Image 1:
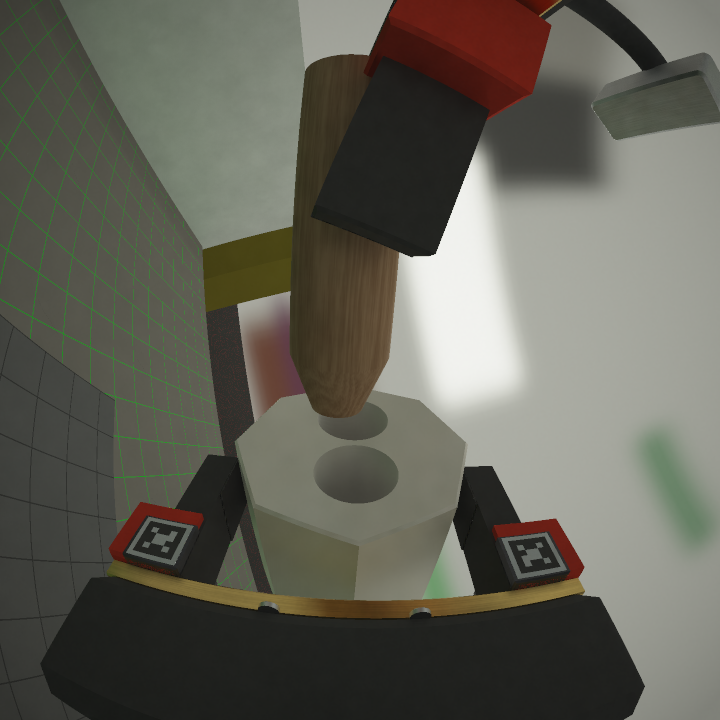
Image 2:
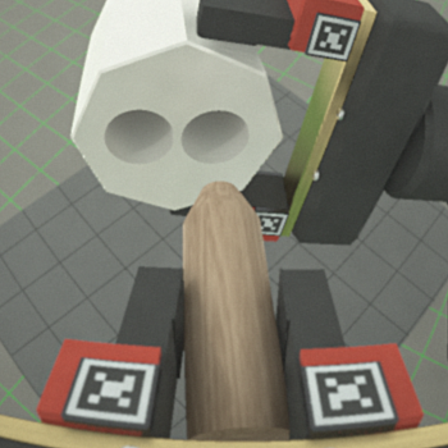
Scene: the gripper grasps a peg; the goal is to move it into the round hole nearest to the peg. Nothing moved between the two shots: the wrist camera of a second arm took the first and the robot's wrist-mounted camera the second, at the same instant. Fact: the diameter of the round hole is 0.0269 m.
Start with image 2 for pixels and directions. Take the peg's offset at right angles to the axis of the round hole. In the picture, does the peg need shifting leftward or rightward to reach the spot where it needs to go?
It needs shifting rightward.
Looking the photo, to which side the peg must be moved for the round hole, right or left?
Right
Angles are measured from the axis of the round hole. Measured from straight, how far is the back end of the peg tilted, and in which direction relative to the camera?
3°, toward the camera
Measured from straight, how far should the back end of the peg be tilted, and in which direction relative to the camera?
3°, away from the camera
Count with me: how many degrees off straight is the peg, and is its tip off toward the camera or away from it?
3 degrees, away from the camera.
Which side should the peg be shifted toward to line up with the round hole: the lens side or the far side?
the lens side
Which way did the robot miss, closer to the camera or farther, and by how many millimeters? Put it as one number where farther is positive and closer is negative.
+5.9 mm
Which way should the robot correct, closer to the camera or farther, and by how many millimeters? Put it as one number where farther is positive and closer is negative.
-5.9 mm
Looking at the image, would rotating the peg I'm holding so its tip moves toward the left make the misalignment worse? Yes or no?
No
